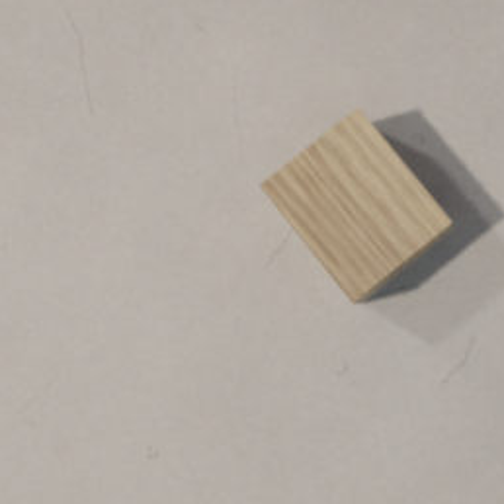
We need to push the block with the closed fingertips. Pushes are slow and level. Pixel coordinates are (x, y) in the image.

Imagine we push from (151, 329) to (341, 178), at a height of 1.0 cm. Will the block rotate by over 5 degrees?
Yes
